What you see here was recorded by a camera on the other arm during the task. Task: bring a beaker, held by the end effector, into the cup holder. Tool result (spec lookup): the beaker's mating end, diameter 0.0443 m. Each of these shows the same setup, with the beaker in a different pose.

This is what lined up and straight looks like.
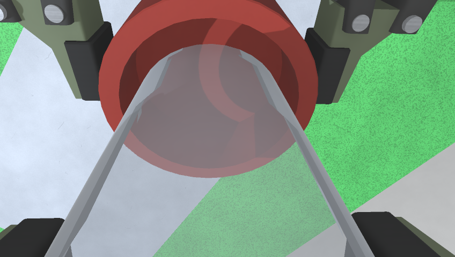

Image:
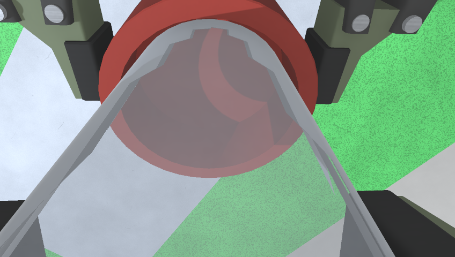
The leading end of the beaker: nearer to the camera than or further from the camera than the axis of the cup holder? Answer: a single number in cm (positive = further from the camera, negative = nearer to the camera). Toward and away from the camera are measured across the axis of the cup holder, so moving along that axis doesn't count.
-0.7
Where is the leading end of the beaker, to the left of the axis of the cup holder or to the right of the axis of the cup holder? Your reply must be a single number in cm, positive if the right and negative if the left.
0.0
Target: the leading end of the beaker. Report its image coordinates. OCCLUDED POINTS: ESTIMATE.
[210, 94]

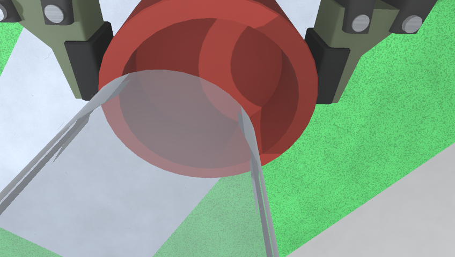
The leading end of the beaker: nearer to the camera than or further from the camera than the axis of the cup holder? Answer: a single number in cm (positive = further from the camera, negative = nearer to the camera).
0.0
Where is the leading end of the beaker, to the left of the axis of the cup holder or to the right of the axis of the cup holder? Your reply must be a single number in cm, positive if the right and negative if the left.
-1.0
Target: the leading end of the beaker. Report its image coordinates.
[171, 145]

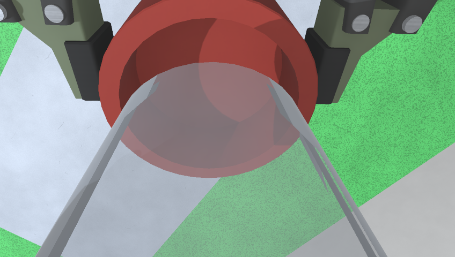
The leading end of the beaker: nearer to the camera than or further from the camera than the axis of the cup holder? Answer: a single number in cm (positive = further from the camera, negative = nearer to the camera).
-0.5
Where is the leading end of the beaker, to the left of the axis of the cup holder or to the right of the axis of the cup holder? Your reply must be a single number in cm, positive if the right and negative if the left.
0.0
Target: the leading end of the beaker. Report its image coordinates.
[211, 145]

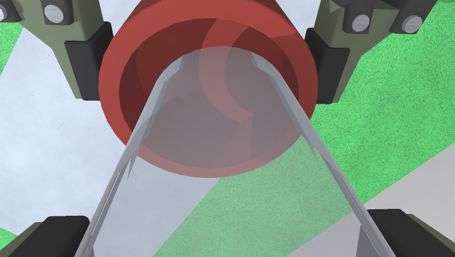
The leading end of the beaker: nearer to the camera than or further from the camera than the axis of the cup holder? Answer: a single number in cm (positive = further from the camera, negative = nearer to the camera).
0.1
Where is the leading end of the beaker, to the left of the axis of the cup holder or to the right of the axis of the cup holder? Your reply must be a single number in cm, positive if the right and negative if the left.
0.3
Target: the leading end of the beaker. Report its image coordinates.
[220, 112]

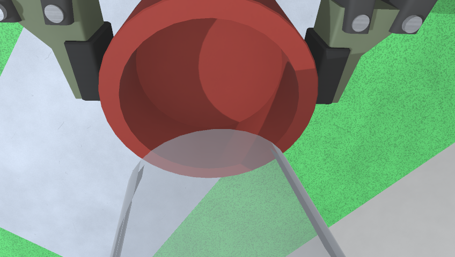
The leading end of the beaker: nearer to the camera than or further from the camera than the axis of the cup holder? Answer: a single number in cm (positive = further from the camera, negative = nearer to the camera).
1.1
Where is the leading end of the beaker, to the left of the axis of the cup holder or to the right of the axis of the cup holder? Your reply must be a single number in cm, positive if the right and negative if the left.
0.0
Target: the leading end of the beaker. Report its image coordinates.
[211, 191]

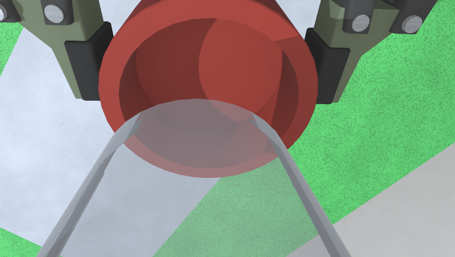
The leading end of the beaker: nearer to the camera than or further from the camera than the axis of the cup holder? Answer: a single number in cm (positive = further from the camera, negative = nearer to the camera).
0.1
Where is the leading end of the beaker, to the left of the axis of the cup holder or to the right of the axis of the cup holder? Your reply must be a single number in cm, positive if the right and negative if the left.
-0.3
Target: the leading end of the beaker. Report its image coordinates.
[197, 181]
